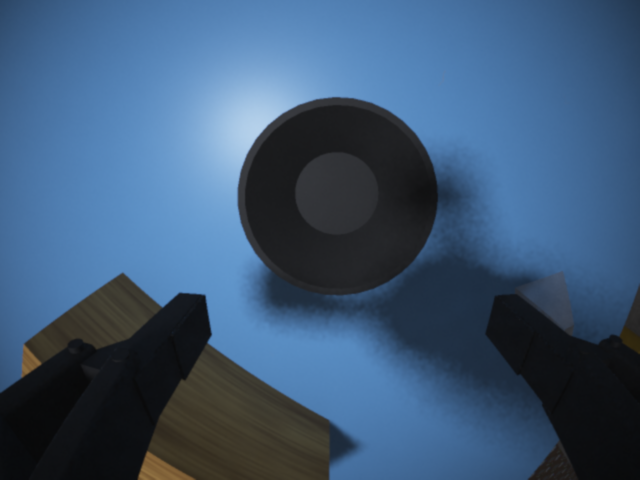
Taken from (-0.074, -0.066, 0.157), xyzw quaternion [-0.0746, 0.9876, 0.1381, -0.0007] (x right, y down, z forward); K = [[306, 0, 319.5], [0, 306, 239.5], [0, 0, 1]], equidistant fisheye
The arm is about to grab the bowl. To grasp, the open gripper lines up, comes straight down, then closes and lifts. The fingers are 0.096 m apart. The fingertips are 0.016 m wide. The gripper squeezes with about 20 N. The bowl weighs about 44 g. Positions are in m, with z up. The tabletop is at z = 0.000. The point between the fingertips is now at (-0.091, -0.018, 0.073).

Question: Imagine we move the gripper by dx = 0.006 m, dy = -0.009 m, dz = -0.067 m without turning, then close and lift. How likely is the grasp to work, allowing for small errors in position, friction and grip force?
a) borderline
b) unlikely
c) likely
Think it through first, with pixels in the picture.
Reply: Open fingertips: (243, 235) and (425, 237)
Their height above the table: 0.006 m
Way in: clear.
The fingers overlap it by 0.021 m from their tips.
Width at the pads: 0.083 m
Once gripped, the pads press on it about 20° from head-on.
Weight: about 44 g
Center of mass: (337, 196), 0.022 m horizontally from the middle of where it's gripped
The pads can hold that.
Answer: c
